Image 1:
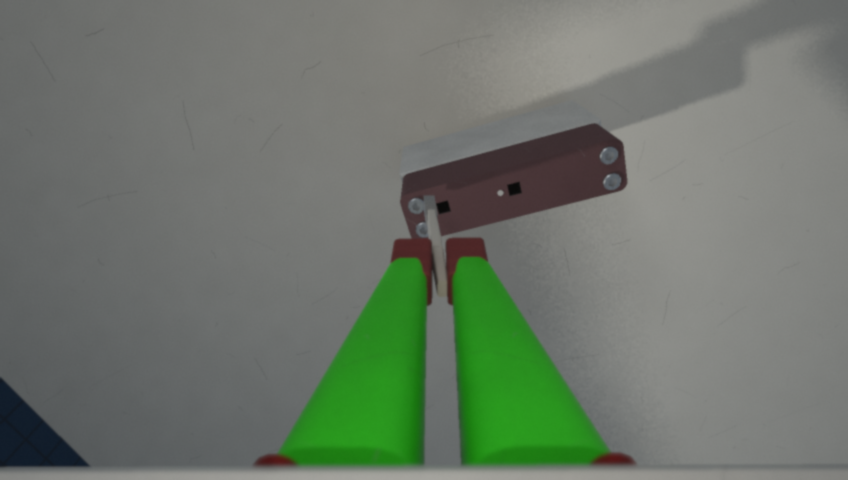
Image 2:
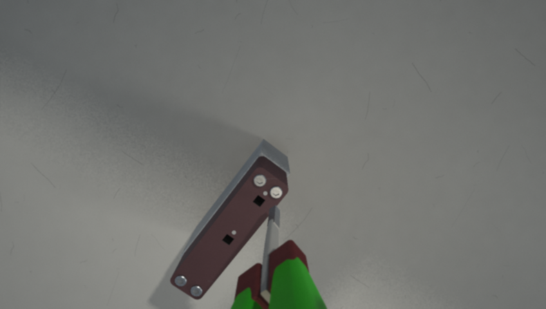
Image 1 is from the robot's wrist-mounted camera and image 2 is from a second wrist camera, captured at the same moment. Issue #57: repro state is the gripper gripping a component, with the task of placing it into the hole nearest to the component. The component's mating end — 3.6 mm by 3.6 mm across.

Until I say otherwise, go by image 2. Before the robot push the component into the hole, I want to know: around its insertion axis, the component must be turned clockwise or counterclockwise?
Counterclockwise
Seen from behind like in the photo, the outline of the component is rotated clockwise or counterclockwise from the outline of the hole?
clockwise
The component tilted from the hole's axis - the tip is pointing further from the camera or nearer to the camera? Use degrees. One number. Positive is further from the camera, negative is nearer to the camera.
-2.2
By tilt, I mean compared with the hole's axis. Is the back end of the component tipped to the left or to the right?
left
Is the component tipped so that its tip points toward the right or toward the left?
Its tip points toward the right.
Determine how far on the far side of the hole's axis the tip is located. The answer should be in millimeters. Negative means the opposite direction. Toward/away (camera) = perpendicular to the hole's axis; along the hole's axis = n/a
0.8
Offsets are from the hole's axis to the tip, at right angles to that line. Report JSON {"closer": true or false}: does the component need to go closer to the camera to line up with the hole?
{"closer": true}
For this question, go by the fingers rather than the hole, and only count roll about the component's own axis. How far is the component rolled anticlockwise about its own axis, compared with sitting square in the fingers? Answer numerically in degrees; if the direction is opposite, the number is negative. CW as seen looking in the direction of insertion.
-2.6
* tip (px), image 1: (428, 200)
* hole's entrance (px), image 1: (443, 207)
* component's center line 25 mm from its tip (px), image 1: (433, 230)
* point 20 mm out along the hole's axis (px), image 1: (445, 231)
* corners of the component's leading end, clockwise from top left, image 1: (423, 195), (434, 195), (433, 205), (423, 205)
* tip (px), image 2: (274, 209)
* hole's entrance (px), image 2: (259, 201)
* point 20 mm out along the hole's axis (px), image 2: (256, 218)
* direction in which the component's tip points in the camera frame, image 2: [0.04, -0.26, 0.96]
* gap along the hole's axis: 7.3 mm
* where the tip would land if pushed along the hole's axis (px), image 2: (274, 203)
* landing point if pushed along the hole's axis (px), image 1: (428, 192)
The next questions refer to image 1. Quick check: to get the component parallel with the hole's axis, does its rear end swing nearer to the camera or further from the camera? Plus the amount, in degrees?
further, 0.4°
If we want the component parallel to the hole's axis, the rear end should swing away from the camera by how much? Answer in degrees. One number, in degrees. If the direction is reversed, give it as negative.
0.4
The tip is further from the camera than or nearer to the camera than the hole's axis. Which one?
nearer
